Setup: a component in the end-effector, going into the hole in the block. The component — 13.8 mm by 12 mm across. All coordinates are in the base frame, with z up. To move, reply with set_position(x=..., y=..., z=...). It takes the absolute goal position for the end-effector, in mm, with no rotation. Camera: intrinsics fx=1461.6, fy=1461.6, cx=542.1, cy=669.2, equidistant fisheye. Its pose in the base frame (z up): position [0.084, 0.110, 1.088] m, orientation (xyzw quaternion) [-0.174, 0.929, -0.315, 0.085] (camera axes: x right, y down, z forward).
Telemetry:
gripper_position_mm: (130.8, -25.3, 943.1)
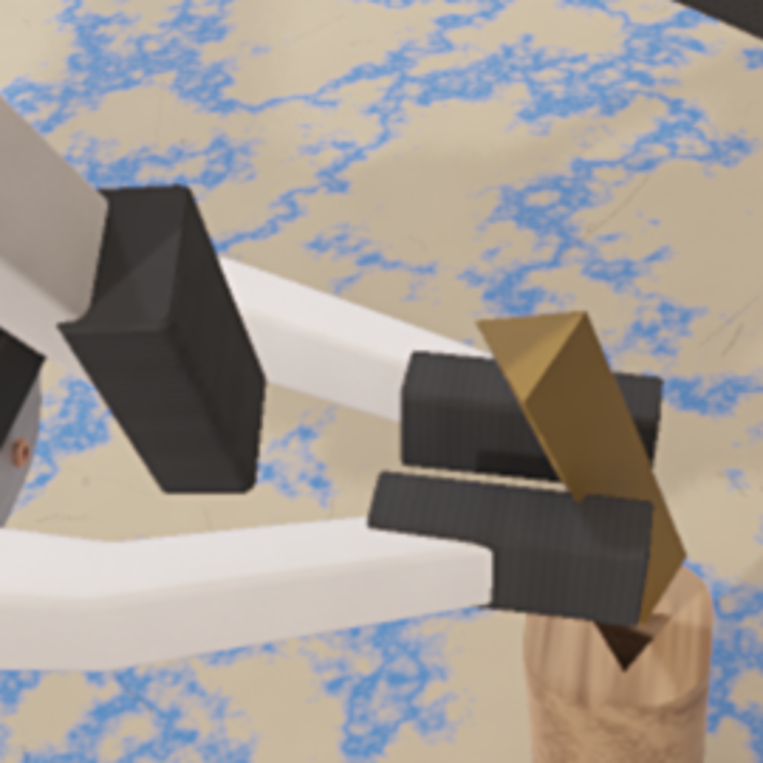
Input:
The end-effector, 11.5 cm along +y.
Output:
set_position(x=130.8, y=89.7, z=943.1)
